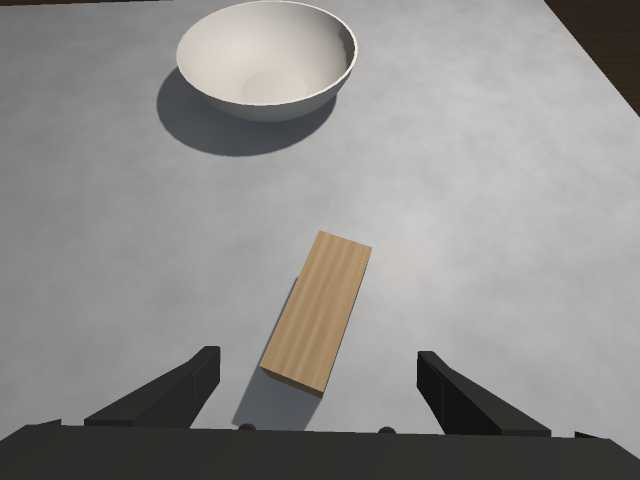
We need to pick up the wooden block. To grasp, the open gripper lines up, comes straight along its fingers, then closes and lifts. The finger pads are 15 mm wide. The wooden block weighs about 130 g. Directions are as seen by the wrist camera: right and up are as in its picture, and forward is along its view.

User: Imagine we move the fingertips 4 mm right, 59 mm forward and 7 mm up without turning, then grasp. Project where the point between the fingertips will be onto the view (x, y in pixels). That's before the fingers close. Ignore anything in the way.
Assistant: (325, 322)

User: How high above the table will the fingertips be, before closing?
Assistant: 52 mm

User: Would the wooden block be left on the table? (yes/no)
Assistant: yes

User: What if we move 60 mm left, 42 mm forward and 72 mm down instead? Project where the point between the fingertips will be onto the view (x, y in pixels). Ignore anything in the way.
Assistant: (218, 461)

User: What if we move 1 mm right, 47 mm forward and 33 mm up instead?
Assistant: (321, 283)
